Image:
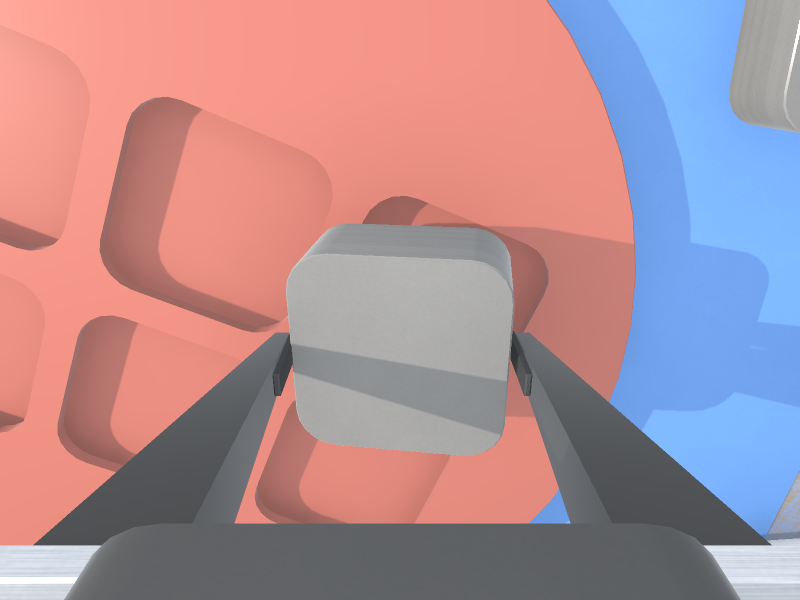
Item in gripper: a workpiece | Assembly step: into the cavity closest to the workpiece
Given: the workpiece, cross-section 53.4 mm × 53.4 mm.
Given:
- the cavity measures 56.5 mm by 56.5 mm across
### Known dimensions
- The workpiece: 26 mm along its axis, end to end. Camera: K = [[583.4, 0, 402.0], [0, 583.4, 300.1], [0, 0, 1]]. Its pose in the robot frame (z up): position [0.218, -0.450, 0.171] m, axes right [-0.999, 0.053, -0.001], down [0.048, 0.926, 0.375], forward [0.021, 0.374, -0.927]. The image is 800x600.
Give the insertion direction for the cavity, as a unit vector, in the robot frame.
[0.00, 0.00, -1.00]
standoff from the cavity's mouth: 8 mm
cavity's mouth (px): (432, 308)
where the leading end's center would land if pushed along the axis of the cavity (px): (410, 306)
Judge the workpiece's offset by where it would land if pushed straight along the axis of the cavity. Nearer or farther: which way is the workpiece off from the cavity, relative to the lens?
Nearer
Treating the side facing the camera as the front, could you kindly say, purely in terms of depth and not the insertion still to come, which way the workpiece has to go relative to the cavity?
Toward the back
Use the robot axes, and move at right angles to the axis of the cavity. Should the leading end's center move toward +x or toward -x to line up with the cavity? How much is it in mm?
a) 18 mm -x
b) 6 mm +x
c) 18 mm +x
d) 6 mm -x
d
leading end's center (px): (410, 316)
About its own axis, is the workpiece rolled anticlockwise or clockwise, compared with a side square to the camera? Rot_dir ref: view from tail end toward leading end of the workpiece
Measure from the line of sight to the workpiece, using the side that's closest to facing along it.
anticlockwise
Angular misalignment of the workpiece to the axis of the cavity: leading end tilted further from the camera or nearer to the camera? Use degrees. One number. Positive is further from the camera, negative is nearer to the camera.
-1.2
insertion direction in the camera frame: [0.00, -0.37, 0.93]
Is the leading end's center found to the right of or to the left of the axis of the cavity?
left
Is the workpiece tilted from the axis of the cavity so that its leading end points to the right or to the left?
right
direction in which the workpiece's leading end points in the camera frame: [0.14, -0.40, 0.91]
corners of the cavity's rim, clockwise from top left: (378, 182), (563, 259), (477, 415), (309, 354)
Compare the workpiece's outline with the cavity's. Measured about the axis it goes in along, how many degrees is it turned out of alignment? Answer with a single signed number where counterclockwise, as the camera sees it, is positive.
+22.7 degrees
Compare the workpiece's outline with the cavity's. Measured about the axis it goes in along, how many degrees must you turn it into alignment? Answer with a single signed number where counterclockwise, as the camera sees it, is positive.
-22.7 degrees
